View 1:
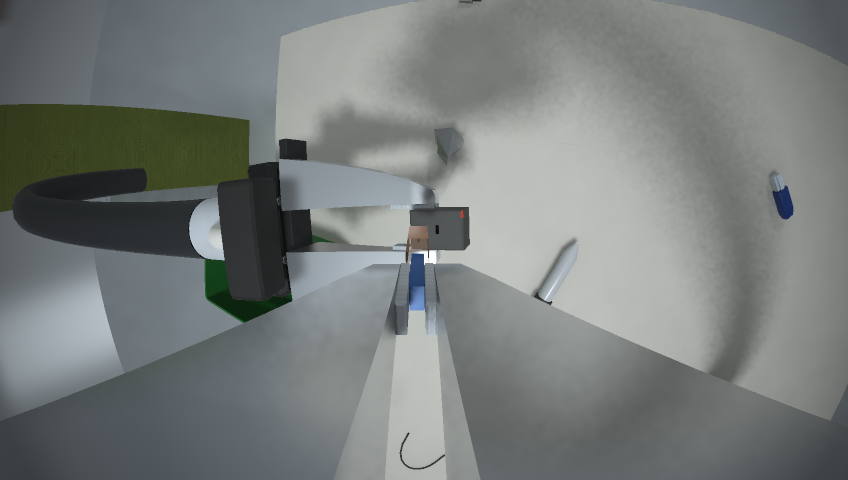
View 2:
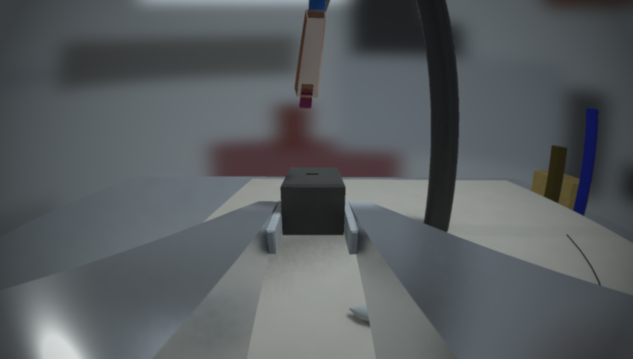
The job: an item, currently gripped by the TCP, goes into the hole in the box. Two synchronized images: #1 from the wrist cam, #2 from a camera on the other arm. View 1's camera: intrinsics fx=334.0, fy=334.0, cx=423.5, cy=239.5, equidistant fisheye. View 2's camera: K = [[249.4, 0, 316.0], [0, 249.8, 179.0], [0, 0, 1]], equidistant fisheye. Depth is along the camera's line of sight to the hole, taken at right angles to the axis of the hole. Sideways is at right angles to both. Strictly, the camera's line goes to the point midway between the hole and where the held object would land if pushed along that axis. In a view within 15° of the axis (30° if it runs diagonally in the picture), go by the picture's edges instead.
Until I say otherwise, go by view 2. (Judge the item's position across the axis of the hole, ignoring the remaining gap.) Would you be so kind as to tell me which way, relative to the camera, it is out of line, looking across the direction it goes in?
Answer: Toward the camera
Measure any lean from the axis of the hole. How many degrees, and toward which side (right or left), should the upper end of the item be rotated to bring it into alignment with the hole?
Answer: 5.5° to the left
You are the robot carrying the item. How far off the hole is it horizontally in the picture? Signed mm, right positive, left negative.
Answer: -2.2 mm
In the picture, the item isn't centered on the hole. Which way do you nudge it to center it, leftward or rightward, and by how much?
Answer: Rightward, 2.2 mm
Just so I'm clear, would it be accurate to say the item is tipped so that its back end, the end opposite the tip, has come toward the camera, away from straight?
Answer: No
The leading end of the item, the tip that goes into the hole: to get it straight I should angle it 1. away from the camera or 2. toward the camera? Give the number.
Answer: 1
